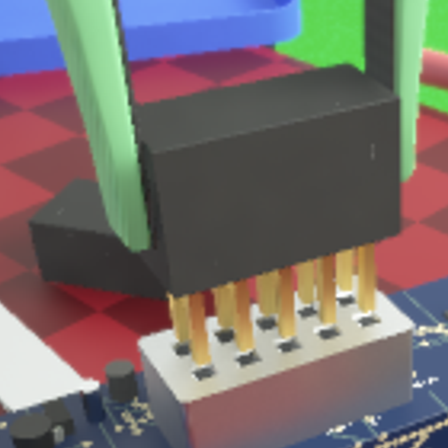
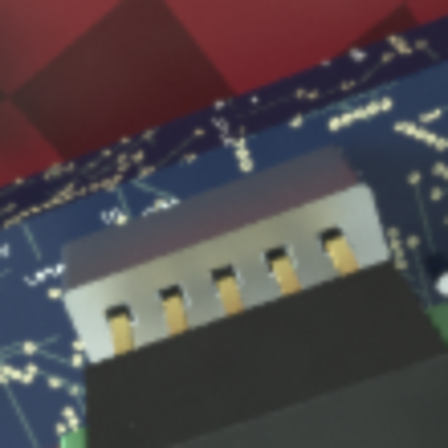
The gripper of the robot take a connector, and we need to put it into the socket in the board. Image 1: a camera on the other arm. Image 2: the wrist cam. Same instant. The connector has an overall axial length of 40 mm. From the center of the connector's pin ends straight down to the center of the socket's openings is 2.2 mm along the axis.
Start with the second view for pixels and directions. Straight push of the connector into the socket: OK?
Yes. It's lined up and straight, so slide it straight in.
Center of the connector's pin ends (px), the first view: (277, 322)
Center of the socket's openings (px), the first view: (278, 333)
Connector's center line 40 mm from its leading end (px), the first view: (259, 105)
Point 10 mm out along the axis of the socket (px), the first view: (274, 285)
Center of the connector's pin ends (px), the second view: (236, 309)
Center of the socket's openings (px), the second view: (233, 302)
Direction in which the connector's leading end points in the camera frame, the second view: [-0.02, -0.50, 0.86]
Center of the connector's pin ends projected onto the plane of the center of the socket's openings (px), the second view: (233, 302)
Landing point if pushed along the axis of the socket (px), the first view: (278, 333)
